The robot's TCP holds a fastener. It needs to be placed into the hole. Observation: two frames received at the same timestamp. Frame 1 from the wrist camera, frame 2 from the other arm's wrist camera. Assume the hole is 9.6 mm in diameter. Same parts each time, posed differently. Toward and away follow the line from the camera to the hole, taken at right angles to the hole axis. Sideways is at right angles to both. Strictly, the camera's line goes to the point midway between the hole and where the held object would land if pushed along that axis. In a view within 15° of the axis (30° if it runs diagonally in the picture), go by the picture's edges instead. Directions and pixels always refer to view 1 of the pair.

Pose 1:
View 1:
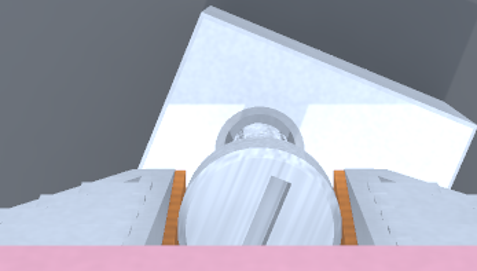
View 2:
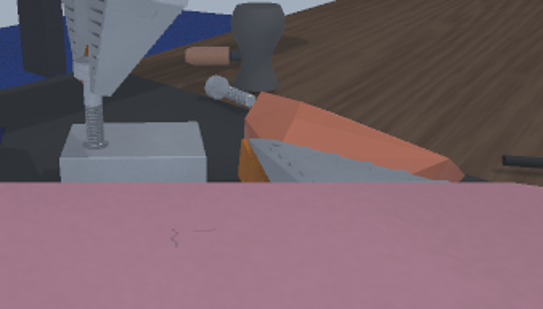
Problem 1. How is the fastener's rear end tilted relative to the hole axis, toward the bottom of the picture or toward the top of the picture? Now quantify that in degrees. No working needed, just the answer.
0°
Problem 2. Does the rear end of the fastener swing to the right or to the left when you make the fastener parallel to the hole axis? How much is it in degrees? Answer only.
0°
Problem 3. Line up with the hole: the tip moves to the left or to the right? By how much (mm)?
0.0 mm
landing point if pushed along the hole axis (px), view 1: (259, 151)
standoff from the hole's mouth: 0.6 mm

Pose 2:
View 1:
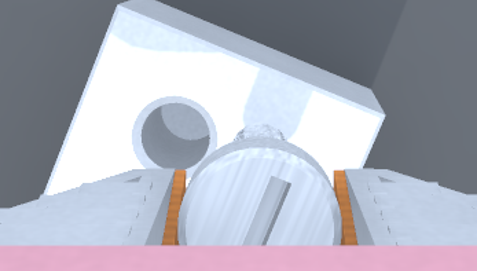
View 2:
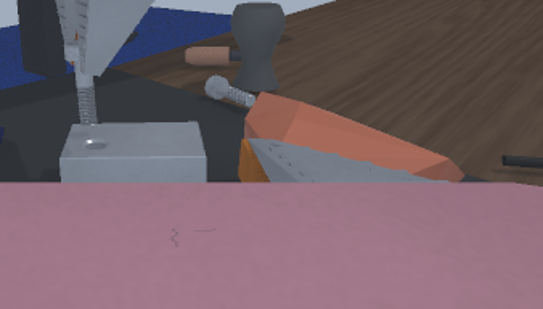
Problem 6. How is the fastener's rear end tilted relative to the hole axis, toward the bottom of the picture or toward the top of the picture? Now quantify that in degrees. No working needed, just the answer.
2° up
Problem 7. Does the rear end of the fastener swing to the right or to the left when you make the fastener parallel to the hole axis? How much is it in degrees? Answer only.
2° left
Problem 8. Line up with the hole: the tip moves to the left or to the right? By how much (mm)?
11.9 mm left
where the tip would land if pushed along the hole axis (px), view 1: (261, 143)
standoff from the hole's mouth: 5.3 mm

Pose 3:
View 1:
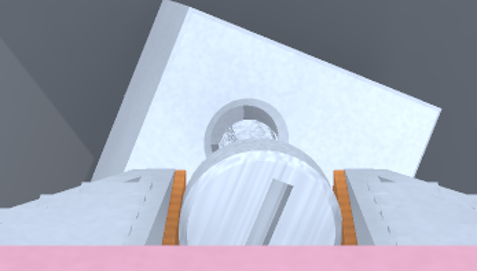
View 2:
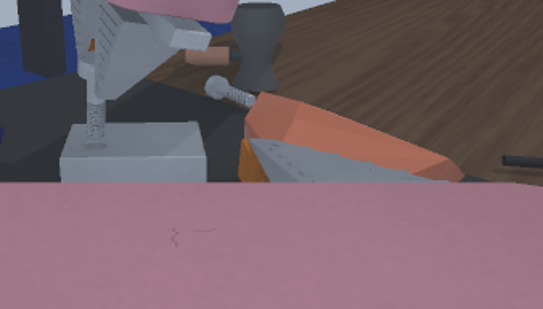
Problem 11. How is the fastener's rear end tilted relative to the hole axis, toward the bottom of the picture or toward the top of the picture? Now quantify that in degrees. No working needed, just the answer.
0°
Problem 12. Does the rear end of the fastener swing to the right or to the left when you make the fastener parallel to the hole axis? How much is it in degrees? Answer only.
12° right
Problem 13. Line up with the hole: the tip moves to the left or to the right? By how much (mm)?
0.7 mm right
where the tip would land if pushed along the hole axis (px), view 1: (242, 142)
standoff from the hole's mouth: 4.0 mm

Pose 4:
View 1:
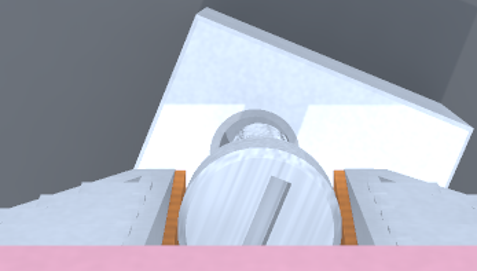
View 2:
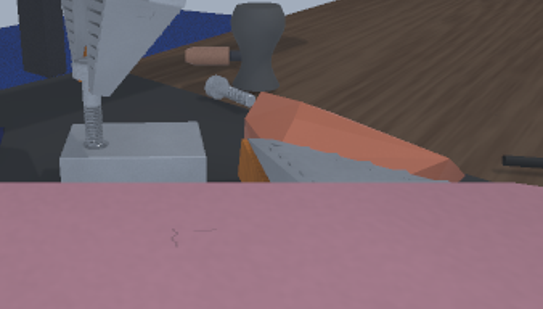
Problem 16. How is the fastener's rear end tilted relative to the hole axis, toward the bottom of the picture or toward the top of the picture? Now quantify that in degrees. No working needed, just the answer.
0°
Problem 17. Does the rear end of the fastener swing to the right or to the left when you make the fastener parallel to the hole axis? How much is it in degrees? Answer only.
0°
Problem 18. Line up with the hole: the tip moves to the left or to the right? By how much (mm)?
0.7 mm left
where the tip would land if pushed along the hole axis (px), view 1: (259, 151)
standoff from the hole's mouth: 0.2 mm

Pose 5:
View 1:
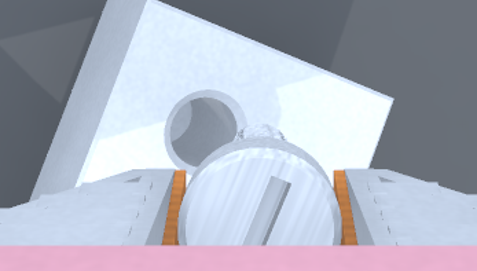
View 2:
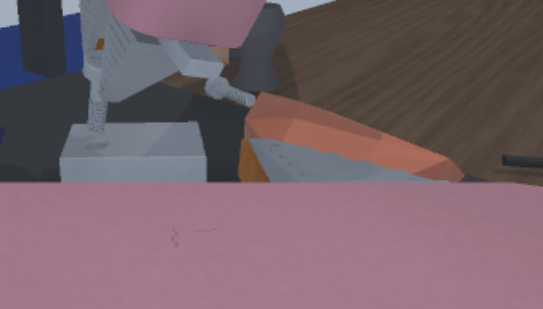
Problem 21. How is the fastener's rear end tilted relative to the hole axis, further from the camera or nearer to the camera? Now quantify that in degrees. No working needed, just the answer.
19° nearer
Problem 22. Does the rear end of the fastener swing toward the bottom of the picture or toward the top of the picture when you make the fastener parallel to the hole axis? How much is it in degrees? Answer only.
10° up
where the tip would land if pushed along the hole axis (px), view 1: (246, 146)
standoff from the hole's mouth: 5.0 mm
